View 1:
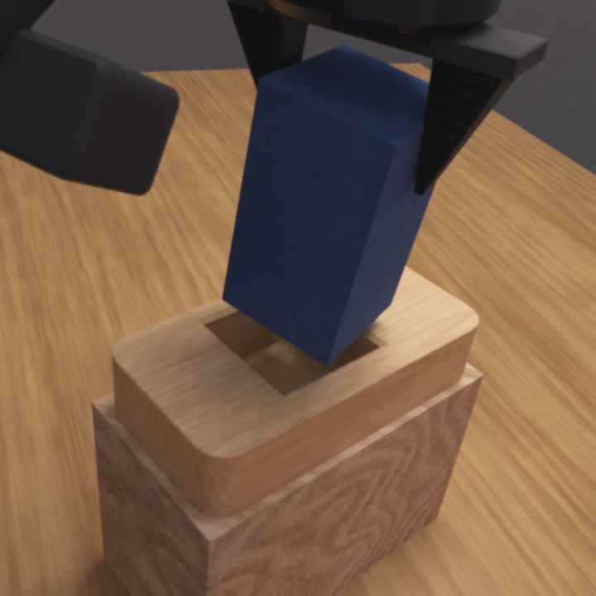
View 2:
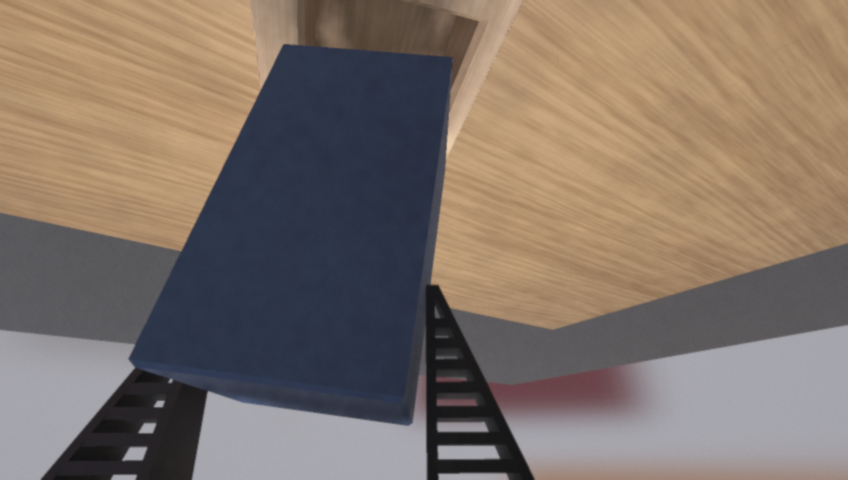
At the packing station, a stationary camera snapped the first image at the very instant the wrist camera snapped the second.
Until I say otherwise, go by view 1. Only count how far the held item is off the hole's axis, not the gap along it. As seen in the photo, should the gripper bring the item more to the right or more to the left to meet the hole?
It should bring it more to the left.

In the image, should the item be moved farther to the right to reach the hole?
No

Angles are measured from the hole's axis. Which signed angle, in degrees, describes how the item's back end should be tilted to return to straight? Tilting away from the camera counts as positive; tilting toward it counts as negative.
+5°

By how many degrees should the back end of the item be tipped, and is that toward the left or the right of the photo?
6°, toward the left.

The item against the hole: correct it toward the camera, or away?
toward the camera

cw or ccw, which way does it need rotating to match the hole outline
cw

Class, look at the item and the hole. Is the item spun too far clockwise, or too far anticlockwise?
anticlockwise

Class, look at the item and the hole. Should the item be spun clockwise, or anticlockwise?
clockwise
